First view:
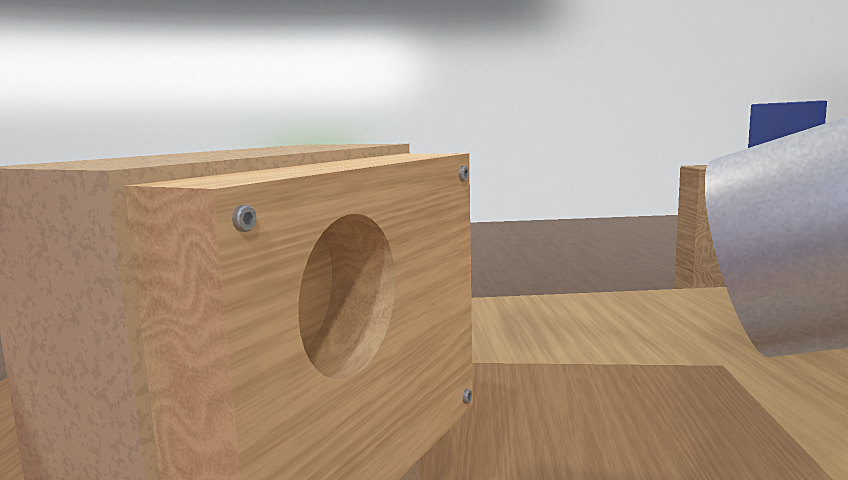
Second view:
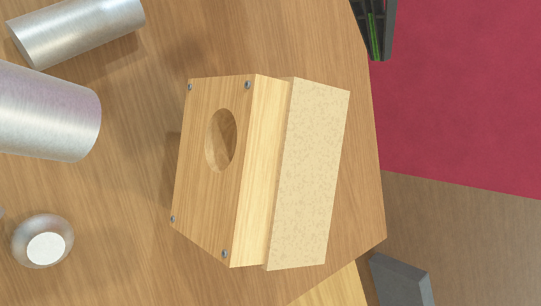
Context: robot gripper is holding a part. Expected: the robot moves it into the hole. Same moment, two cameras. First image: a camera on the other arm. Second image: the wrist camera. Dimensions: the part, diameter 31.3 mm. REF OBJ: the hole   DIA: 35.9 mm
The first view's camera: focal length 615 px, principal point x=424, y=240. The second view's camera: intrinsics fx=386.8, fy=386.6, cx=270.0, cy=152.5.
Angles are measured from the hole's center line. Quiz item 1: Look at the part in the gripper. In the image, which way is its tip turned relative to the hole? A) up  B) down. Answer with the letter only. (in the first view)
B
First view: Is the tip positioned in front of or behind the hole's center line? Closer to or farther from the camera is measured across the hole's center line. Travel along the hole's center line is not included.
In front
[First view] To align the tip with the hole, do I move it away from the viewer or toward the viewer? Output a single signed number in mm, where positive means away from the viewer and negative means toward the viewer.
4.0
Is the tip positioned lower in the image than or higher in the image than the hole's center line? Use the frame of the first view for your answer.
Higher
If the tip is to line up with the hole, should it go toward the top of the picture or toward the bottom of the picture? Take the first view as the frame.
Down
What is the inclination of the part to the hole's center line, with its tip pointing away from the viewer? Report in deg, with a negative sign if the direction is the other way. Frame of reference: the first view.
13
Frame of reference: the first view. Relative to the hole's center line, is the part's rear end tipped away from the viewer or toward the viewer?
Toward
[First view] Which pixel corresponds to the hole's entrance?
x=352, y=296
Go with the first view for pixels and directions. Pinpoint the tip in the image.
x=743, y=255
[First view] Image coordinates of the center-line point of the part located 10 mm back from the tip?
x=817, y=239
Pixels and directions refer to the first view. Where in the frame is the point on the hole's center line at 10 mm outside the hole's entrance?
x=391, y=301
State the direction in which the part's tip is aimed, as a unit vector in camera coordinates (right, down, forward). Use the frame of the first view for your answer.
[-0.75, 0.25, 0.62]
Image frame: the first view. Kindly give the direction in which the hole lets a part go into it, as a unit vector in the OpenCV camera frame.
[-0.88, -0.07, 0.47]
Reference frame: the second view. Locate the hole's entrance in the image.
x=219, y=140
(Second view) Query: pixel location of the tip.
x=77, y=124
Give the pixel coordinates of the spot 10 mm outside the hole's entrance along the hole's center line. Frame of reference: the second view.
x=203, y=138
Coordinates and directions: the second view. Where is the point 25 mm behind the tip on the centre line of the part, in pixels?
x=10, y=108
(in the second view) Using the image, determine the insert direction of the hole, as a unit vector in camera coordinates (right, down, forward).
[0.80, 0.08, 0.60]
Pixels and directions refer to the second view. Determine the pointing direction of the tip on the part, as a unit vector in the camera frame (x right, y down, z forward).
[0.52, 0.16, 0.84]
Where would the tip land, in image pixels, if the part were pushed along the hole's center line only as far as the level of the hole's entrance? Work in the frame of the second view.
x=233, y=142
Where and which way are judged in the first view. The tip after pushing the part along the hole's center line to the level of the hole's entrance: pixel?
x=348, y=228
